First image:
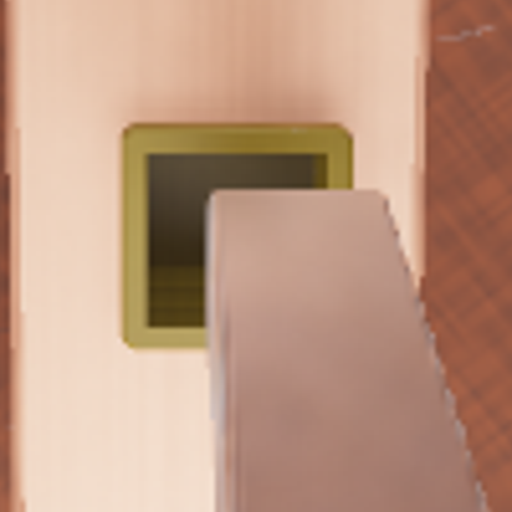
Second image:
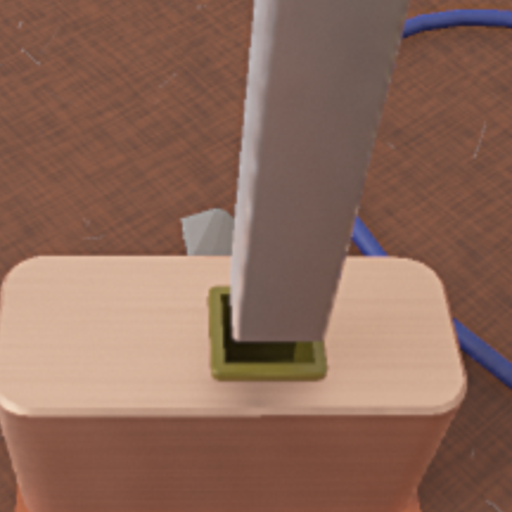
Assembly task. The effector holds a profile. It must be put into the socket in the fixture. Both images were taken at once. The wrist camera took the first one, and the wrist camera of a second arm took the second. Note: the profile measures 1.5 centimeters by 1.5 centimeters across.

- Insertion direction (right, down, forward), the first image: [0.00, -0.25, 0.97]
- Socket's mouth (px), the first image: (236, 241)
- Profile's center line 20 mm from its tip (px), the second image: (291, 215)
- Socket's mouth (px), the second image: (266, 327)
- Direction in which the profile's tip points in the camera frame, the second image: [-0.04, 0.55, 0.83]
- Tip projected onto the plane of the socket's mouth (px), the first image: (290, 238)
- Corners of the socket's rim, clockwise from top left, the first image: (145, 153), (327, 153), (325, 327), (146, 327)
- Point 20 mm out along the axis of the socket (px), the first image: (242, 306)
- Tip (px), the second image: (277, 305)
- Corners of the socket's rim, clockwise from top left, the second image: (220, 293), (306, 293), (315, 363), (224, 363)
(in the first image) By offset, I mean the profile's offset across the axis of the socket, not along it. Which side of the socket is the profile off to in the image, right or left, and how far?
Right, 5 mm
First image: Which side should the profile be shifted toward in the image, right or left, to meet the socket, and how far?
Left, 5 mm
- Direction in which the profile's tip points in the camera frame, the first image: [0.00, -0.25, 0.97]
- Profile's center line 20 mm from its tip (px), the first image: (309, 348)
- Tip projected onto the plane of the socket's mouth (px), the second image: (269, 348)
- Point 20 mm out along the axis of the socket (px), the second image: (278, 248)
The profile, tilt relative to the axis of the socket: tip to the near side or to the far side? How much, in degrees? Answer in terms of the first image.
0°
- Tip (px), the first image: (297, 276)
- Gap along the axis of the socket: 12 mm
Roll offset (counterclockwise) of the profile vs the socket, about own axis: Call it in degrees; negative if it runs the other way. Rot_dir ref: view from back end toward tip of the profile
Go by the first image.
0
